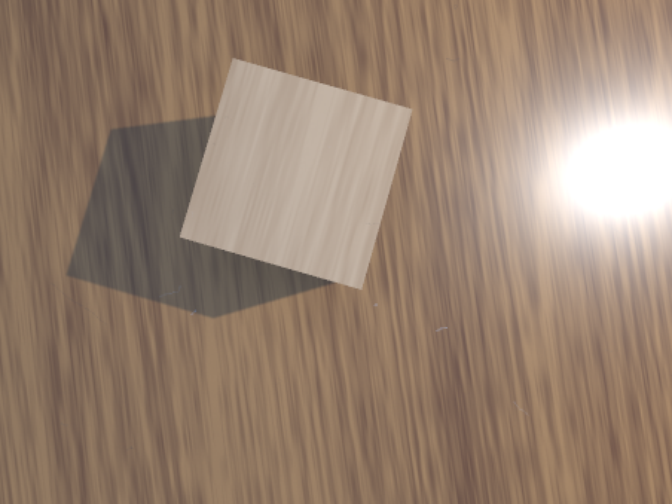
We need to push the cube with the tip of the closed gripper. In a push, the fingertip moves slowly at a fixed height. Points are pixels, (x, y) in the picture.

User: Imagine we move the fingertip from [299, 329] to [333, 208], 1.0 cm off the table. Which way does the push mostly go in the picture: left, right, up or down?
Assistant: up

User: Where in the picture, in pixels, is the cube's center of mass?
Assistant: [296, 185]

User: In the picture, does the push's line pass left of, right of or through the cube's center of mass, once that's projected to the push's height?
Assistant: Right of it

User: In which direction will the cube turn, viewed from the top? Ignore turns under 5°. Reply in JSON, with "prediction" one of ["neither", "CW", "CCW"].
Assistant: {"prediction": "CCW"}
